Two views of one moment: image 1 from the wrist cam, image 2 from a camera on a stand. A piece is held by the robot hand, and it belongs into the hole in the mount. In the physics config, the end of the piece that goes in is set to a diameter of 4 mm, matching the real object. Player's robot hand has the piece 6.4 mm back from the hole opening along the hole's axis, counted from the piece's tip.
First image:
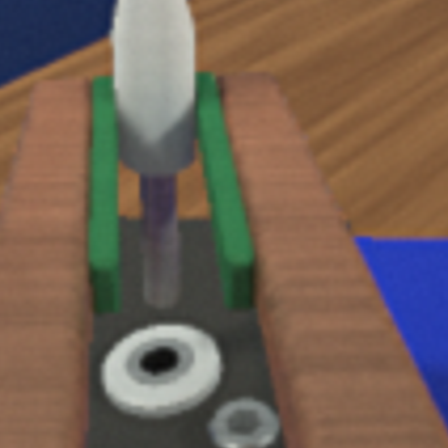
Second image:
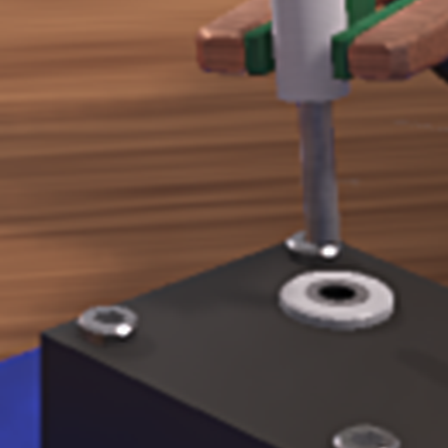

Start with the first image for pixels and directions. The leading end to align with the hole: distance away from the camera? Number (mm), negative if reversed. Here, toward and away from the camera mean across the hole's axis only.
-1

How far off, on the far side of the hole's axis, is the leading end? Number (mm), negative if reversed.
1

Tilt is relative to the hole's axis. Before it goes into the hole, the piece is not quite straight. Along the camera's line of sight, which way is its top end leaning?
Toward the camera

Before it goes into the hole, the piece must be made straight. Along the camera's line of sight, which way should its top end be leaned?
Away from the camera

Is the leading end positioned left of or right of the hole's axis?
right

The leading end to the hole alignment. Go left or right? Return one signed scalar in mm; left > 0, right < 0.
2

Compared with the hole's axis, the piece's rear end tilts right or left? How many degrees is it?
right, 8 degrees

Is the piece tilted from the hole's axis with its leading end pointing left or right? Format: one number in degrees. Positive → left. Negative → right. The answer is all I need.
8
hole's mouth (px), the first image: [159, 361]
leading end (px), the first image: [162, 299]
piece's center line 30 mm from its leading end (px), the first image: [153, 50]
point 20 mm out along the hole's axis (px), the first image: [125, 197]
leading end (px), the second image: [323, 244]
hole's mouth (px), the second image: [337, 293]
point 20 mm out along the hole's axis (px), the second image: [346, 134]
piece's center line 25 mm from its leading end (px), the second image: [309, 33]
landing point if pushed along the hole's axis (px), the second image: [320, 294]
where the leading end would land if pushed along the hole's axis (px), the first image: [173, 351]

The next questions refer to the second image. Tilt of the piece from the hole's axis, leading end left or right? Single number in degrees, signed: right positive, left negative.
6

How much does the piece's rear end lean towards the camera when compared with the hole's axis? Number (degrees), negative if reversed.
-7

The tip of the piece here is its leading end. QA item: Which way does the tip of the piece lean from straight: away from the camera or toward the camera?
The tip leans 7° toward the camera.
